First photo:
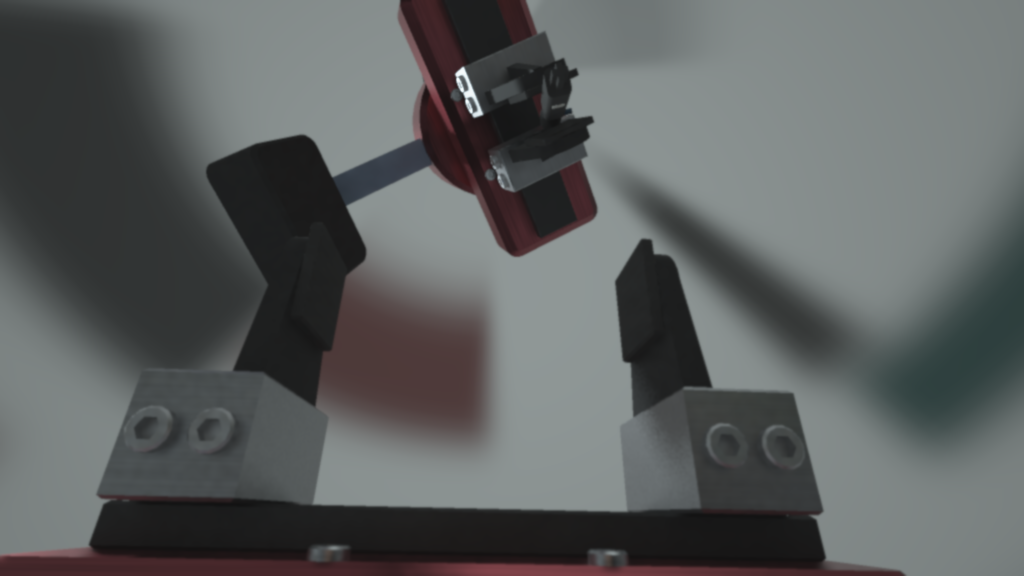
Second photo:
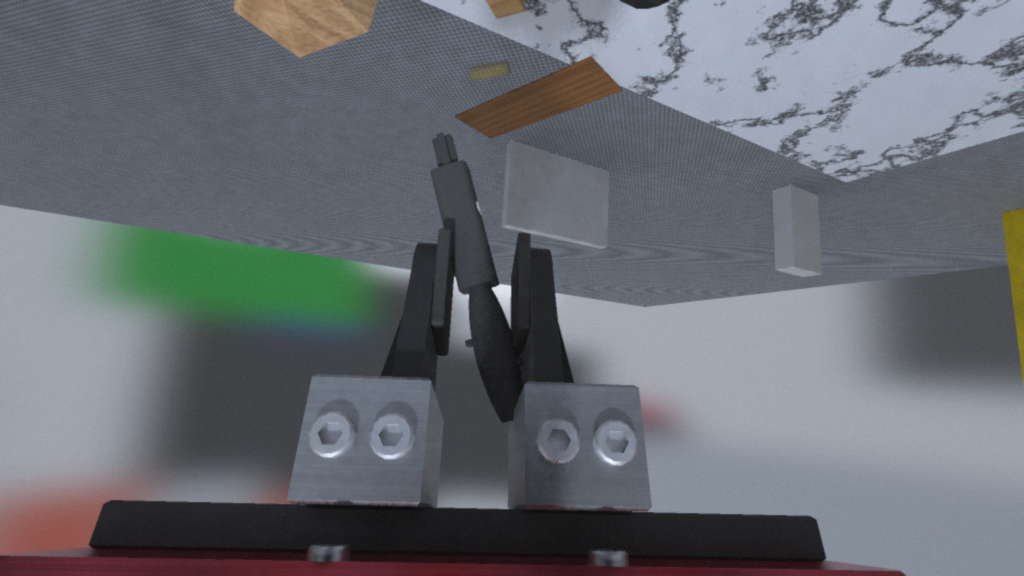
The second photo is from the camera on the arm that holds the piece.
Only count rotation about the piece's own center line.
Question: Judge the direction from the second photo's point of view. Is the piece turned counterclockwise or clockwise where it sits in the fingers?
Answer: Counterclockwise
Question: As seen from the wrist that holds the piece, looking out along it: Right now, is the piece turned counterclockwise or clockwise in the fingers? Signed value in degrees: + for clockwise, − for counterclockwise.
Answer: -11
